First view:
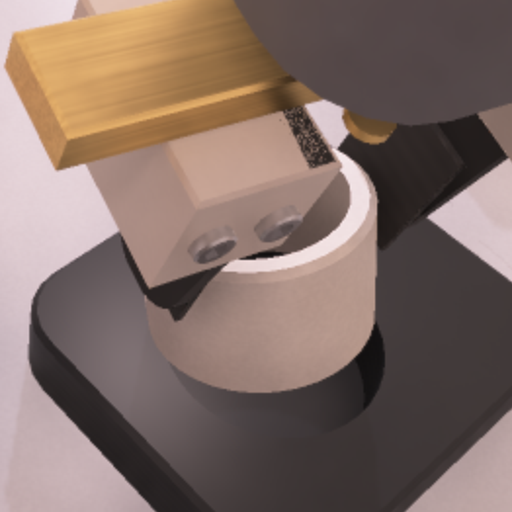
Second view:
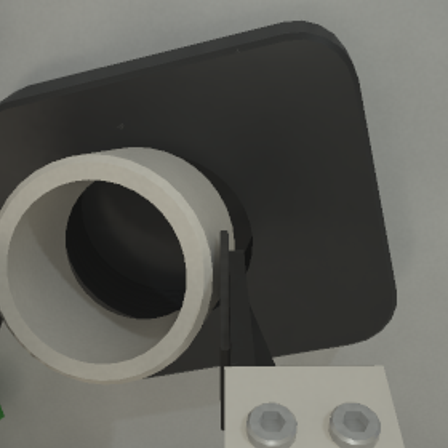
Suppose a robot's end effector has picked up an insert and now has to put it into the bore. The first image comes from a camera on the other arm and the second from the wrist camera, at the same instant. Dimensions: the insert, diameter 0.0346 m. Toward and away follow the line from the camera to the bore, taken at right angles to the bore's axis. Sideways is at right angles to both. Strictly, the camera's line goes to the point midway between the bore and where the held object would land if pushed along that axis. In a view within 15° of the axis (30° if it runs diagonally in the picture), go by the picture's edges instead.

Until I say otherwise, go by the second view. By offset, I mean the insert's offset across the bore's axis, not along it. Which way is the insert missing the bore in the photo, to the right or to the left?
It's missing it to the left.
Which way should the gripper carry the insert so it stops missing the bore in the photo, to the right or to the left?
It should carry it to the right.
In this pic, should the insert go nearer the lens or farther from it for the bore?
Farther
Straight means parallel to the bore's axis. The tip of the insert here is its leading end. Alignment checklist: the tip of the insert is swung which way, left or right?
right
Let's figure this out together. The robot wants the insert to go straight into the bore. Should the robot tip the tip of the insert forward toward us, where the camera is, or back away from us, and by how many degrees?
Forward toward us, 13 degrees.
